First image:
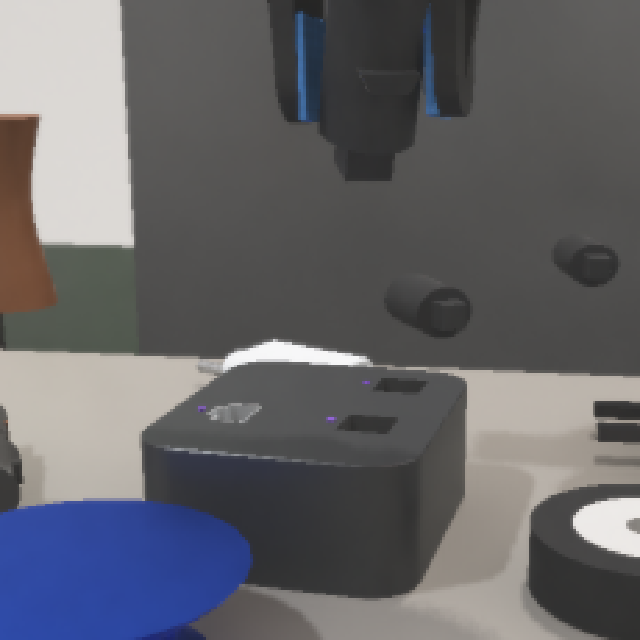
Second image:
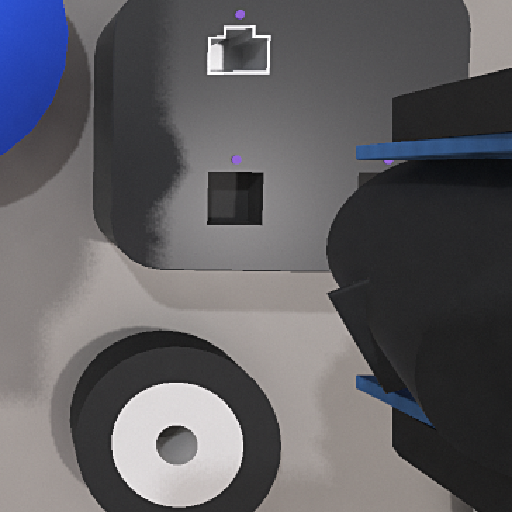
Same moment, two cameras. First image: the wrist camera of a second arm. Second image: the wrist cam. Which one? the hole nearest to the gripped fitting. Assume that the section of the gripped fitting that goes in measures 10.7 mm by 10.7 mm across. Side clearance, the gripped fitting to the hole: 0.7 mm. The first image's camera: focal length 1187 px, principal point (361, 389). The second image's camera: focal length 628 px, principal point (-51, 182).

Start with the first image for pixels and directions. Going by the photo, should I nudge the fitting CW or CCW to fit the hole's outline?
Nudge it 31° CW.

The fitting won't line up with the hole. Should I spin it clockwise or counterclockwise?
Spin it 31° clockwise.

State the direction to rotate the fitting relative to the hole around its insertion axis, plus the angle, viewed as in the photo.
clockwise, 31°

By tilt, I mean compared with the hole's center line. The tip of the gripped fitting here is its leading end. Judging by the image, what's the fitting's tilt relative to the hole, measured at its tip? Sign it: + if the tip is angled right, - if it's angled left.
-5°

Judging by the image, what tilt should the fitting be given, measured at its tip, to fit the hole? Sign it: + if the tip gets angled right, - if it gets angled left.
5°

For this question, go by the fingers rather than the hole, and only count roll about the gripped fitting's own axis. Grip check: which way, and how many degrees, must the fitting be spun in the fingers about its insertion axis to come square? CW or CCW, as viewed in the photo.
CW 28°

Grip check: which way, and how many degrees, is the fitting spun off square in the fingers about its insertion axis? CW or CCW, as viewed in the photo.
CCW 28°

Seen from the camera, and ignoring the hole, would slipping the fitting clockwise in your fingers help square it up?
Yes

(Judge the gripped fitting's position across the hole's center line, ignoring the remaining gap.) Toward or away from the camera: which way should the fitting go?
Toward the camera

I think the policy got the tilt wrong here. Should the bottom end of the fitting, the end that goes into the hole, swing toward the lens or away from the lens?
toward

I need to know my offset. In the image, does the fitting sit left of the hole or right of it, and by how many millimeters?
Left of it, 1.3 mm

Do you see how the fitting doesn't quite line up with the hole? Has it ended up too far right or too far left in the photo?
It's ended up too far left.

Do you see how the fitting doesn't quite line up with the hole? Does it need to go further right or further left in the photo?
It needs to go further right.
